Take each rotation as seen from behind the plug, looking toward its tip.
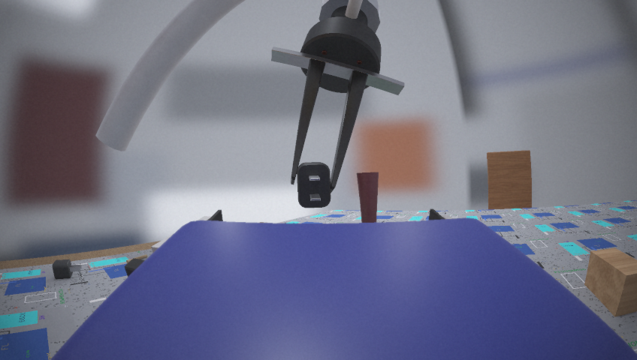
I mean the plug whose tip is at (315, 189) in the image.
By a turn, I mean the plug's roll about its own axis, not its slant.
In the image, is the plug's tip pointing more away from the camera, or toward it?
Toward
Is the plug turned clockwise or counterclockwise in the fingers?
Clockwise
